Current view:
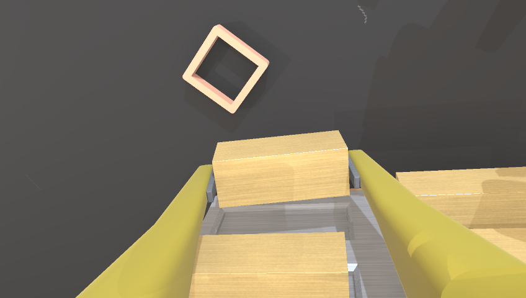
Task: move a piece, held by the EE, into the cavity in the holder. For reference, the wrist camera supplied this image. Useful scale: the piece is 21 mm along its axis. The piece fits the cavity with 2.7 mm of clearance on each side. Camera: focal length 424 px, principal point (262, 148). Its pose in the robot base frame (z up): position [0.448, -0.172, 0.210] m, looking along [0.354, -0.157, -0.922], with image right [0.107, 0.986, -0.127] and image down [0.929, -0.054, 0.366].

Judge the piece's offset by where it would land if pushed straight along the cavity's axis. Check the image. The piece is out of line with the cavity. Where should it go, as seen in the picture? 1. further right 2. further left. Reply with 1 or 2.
2
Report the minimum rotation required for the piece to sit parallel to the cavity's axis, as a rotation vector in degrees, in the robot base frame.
[0, 0, 0]
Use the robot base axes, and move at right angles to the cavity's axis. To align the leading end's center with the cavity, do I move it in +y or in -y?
-y
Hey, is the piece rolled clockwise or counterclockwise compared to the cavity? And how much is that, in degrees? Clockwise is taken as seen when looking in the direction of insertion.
counterclockwise, 7 degrees
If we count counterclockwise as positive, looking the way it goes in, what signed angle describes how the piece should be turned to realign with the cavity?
-7°
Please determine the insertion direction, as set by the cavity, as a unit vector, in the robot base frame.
[1.00, 0.00, 0.00]
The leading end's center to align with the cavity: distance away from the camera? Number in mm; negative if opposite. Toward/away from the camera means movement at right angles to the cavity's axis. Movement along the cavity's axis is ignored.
0
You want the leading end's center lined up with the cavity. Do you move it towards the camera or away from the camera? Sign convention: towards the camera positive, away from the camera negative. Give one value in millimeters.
0
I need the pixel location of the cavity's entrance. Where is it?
(281, 221)
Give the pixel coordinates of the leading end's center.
(283, 189)
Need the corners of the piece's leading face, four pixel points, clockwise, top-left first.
(224, 184), (340, 173), (349, 195), (219, 208)
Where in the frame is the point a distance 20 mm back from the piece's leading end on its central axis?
(278, 147)
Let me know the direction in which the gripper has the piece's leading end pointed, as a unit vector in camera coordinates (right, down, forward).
[0.11, 0.93, 0.35]
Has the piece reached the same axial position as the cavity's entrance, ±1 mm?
no
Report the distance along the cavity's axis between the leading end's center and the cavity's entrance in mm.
16 mm
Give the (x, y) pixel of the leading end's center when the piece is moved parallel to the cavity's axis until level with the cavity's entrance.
(286, 221)
